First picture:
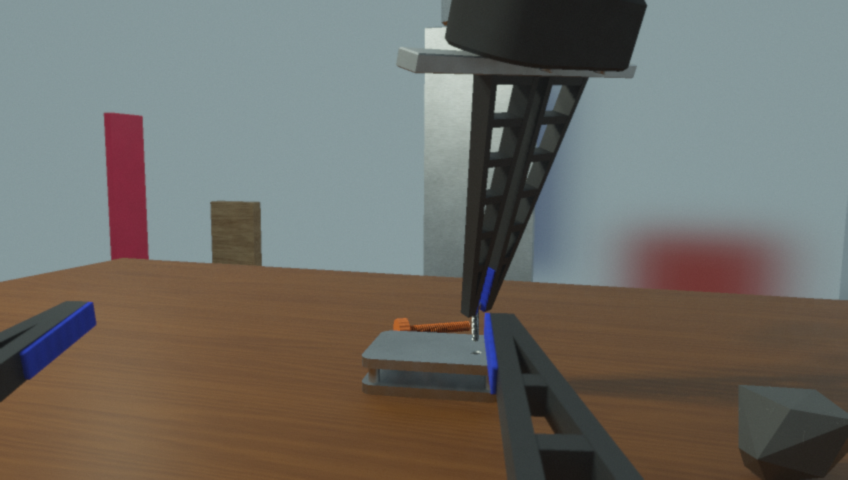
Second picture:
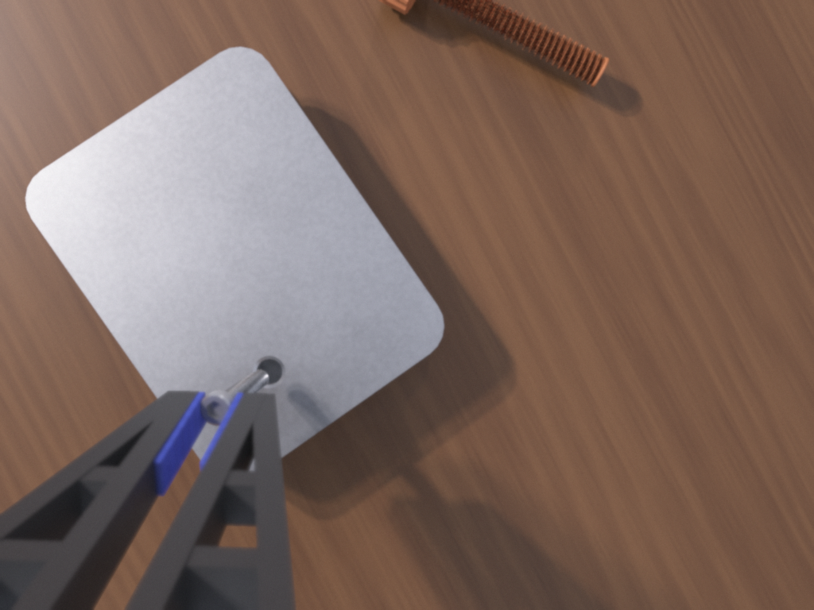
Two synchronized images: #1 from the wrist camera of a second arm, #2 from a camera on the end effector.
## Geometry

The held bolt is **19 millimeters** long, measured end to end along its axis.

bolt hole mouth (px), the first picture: (475, 352)
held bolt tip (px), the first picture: (475, 340)
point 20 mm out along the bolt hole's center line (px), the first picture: (476, 308)
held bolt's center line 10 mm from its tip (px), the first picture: (475, 320)
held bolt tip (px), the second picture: (260, 378)
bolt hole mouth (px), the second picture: (269, 372)
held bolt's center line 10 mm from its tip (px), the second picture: (238, 393)
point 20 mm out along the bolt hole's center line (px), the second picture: (255, 380)
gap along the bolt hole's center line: 6.0 mm
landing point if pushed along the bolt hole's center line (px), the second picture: (264, 375)
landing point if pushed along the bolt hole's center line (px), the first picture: (475, 353)
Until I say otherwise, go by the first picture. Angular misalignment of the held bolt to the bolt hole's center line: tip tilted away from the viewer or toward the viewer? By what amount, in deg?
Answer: 16.2° away
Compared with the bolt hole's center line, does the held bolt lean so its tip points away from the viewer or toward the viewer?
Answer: away
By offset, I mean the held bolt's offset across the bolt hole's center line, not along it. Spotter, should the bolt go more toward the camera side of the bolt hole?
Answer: No
